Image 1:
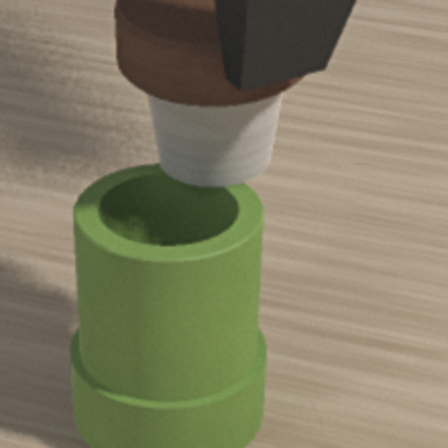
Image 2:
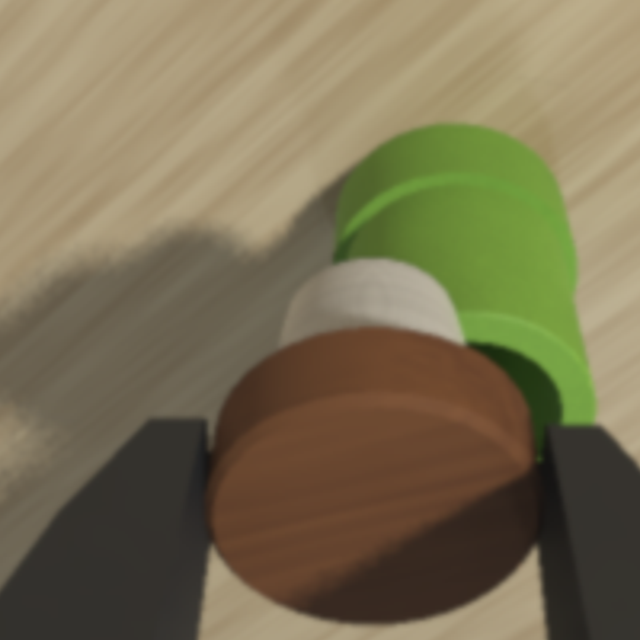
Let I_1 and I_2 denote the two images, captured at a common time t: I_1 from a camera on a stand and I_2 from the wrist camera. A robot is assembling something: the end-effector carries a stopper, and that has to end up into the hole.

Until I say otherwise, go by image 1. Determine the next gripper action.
Tilt the stopper's back end 2 degrees away from the camera, pivoting on its leading end. Move the stopper 8.6 mm left and 18.6 mm towards the camera. Then guide it straight in.
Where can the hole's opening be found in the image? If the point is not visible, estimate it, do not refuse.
(168, 208)
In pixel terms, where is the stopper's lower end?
(214, 156)
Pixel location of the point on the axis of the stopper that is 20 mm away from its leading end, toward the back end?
(214, 60)
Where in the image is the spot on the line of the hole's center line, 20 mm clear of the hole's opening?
(168, 107)
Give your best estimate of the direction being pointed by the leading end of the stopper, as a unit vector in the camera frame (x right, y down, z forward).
[0.03, 0.72, 0.69]
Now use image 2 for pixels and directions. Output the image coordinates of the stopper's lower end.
(371, 326)
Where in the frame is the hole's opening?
(466, 416)
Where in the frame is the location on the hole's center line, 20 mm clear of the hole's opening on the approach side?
(476, 532)
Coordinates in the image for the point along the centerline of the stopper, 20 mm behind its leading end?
(373, 442)
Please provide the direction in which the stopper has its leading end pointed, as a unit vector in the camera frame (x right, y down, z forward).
[-0.01, -0.54, 0.84]
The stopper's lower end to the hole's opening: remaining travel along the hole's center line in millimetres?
0.6 mm
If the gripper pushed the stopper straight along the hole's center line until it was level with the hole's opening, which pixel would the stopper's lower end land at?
(371, 323)
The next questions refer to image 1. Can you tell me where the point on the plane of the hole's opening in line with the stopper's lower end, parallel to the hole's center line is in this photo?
(214, 159)
